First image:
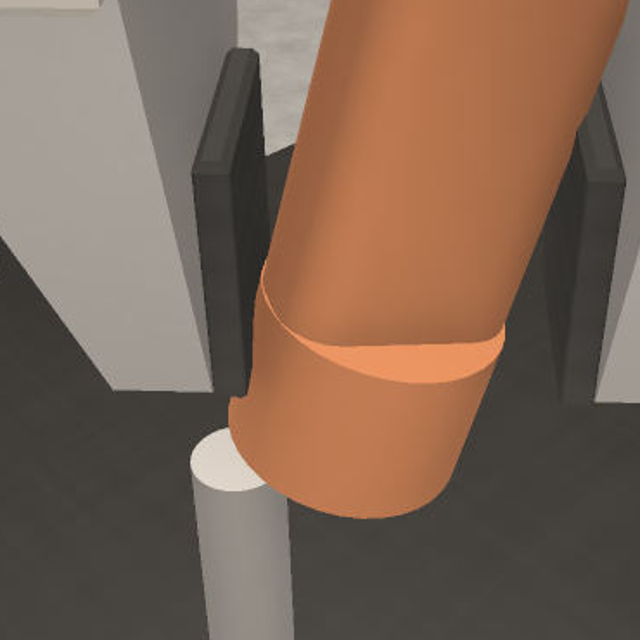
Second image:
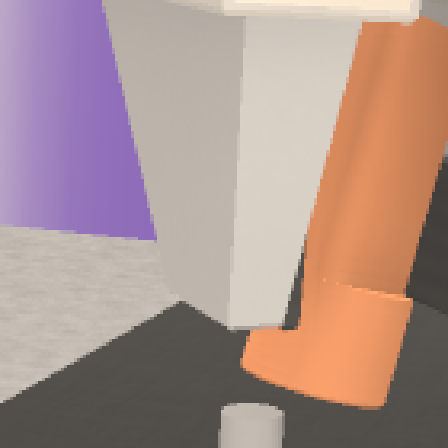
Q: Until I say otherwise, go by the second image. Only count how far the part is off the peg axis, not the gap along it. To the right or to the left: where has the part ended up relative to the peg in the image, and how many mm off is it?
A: To the right, 5.4 mm
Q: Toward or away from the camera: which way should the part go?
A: Toward the camera
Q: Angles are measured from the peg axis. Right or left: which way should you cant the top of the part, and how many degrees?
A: Left, 12 degrees
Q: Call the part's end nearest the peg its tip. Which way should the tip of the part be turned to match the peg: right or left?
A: Right
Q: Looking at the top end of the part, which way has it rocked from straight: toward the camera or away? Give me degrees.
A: Away from the camera, 7°
